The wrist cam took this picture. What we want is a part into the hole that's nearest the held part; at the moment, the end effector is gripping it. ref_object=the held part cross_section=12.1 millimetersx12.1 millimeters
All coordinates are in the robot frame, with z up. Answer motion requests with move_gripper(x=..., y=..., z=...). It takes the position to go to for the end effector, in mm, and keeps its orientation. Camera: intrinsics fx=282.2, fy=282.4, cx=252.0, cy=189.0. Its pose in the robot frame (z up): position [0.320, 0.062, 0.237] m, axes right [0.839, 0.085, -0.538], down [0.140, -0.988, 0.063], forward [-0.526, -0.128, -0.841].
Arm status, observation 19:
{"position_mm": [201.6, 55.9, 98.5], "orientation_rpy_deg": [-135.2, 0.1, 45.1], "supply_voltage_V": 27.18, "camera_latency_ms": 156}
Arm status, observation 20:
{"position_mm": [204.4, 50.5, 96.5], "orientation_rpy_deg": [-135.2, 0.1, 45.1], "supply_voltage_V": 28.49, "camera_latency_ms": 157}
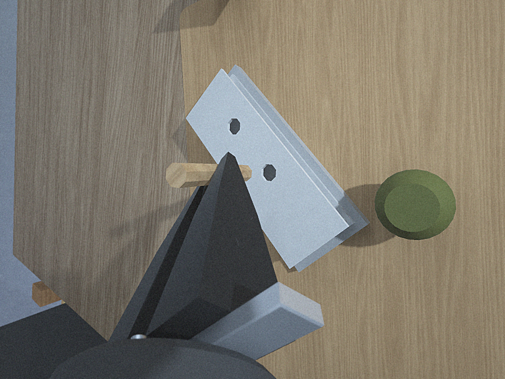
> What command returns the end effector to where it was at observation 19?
move_gripper(x=201.6, y=55.9, z=98.5)
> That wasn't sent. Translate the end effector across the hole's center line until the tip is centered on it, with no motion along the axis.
move_gripper(x=209.7, y=51.0, z=96.5)
